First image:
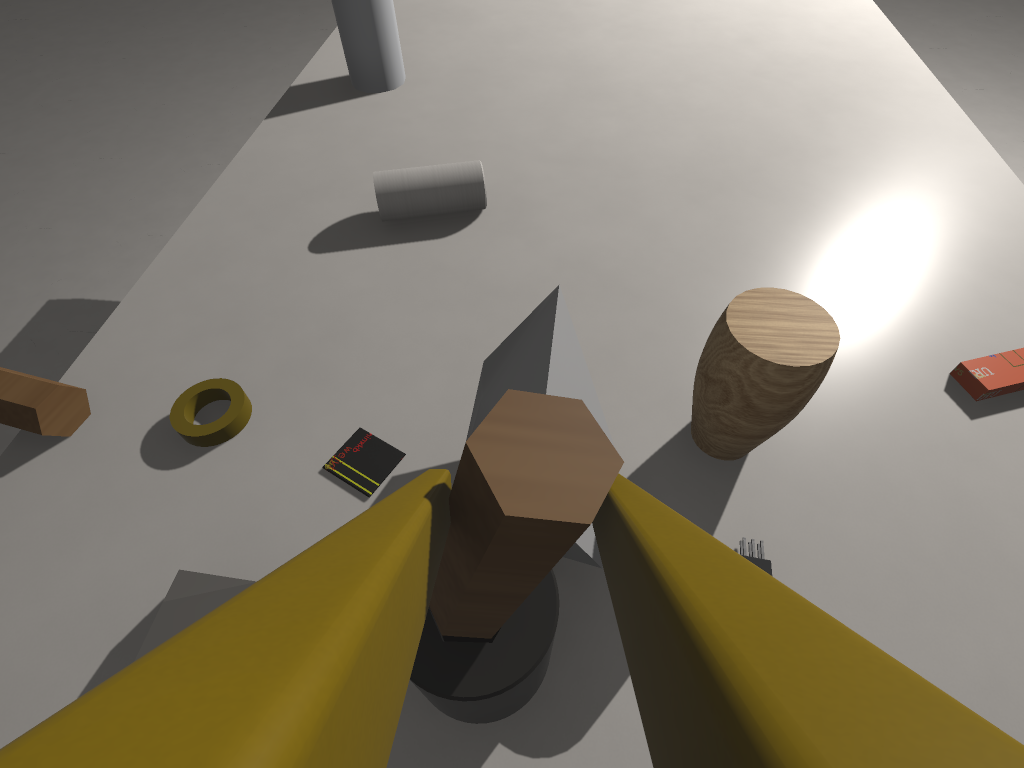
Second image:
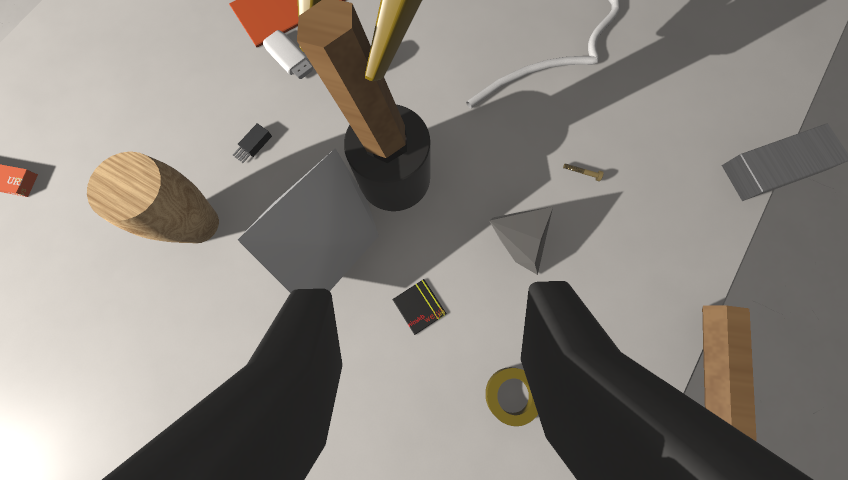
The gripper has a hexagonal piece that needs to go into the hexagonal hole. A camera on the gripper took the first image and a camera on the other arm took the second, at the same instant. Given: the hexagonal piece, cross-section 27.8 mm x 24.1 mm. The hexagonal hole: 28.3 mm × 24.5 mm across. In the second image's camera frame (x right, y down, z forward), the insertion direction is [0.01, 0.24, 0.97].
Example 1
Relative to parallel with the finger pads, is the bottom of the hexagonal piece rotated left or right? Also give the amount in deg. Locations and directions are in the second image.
13° right
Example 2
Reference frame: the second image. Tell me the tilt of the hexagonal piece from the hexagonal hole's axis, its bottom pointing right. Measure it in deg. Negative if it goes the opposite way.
10
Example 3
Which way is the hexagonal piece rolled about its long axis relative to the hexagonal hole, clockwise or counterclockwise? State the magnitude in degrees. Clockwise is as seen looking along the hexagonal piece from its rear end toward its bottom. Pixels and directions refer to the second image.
1° counterclockwise
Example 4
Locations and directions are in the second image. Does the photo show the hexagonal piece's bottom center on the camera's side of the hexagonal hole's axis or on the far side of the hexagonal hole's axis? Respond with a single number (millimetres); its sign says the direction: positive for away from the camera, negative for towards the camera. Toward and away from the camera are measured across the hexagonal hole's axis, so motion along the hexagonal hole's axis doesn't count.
-0.1
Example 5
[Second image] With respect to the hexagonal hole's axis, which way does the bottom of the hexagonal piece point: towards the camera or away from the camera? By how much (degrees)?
9° towards
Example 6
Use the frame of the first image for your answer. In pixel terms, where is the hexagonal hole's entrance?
(470, 597)
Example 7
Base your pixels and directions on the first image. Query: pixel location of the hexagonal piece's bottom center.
(469, 592)
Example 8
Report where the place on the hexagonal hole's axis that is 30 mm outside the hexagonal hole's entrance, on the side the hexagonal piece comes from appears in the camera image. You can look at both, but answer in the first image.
(462, 563)
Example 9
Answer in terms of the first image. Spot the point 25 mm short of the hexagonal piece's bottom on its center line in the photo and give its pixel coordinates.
(484, 565)
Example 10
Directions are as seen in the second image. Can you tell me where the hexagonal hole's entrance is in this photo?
(386, 142)
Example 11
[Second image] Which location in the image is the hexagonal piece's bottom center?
(385, 138)
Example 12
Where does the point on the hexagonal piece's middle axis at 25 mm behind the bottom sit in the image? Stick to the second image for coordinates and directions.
(372, 112)
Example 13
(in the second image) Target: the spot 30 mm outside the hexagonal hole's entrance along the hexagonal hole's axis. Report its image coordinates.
(380, 116)
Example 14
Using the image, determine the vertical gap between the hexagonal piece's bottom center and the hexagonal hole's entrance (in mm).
5.0
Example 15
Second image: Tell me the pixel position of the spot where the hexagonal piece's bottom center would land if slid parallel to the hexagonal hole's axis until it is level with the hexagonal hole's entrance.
(386, 142)
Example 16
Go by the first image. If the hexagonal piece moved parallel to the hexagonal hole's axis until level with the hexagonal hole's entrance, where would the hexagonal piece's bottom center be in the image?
(470, 597)
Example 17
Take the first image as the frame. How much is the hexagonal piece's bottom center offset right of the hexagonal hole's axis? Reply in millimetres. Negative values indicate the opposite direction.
-0.1
